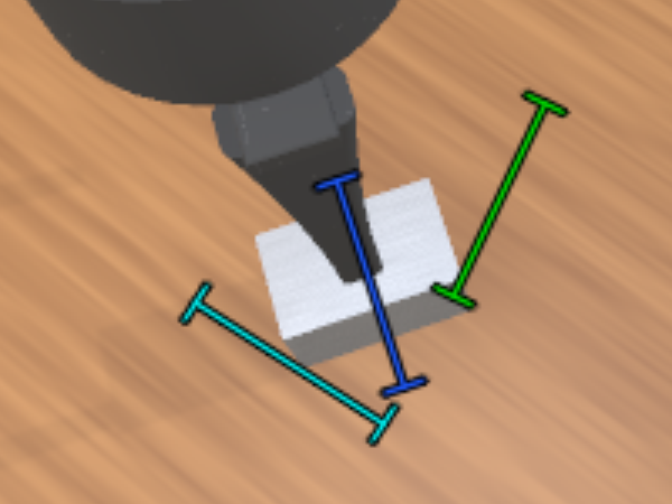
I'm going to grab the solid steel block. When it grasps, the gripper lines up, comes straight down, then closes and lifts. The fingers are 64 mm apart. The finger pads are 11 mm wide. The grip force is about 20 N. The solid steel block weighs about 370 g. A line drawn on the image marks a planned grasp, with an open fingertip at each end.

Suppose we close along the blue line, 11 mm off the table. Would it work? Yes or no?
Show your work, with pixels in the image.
Open fingertips: [336, 181] and [404, 386]
Way in: clear.
The fingers overlap it by 21 mm from their tips.
Width at the pads: 30 mm
Once gripped, the pads press on it head-on.
Weight: about 370 g
Center of mass: [365, 274], 1 mm horizontally from the middle of where it's gripped
The pads can hold that.
Answer: Yes
